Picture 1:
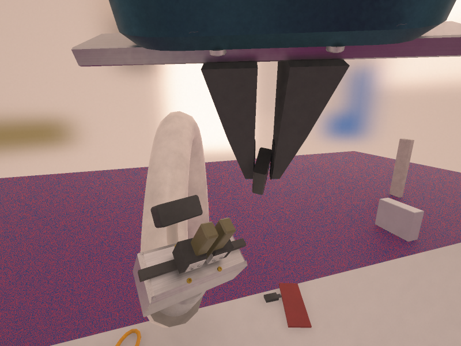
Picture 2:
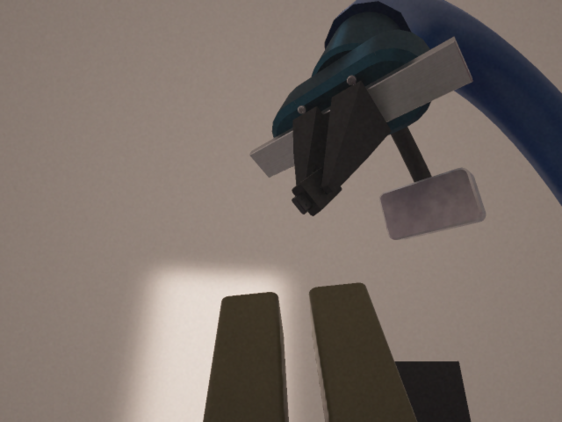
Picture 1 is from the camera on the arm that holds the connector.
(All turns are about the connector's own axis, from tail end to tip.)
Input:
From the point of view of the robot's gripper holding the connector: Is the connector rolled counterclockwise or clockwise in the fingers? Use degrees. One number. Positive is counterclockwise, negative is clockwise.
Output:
-14.5
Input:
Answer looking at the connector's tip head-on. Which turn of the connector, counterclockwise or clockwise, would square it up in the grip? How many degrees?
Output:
14.5° clockwise
